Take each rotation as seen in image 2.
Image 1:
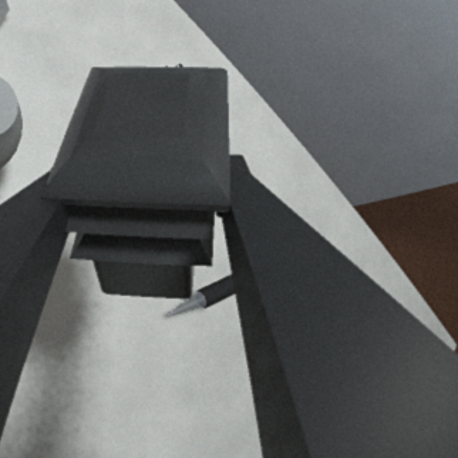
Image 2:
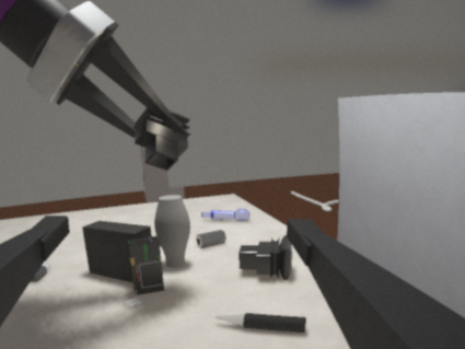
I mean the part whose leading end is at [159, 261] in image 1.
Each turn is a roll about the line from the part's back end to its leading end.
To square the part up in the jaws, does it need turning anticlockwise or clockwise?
Clockwise
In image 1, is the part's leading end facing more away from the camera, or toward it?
Away
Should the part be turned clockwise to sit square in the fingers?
Yes
